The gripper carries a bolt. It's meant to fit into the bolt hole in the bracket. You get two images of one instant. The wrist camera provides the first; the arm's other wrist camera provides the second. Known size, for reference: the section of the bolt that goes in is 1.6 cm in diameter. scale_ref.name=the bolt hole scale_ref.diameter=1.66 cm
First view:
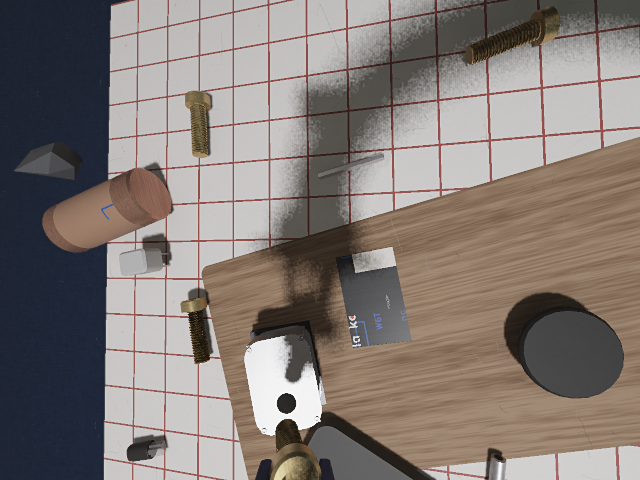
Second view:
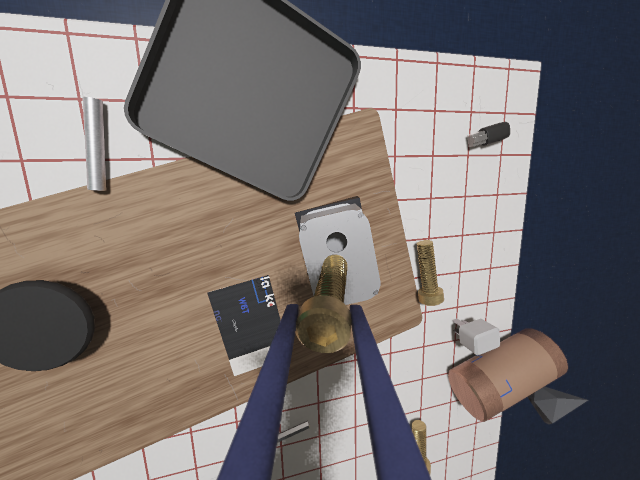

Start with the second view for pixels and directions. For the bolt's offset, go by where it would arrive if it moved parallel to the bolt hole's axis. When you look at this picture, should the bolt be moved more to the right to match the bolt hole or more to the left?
right
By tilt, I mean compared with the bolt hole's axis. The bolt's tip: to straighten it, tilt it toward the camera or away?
Away, by 5.6°.
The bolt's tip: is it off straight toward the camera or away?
Toward, by 5.6°.
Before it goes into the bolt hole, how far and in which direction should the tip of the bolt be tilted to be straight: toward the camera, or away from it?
5.6° away from the camera
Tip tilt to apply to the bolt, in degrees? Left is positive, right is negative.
+12.2°
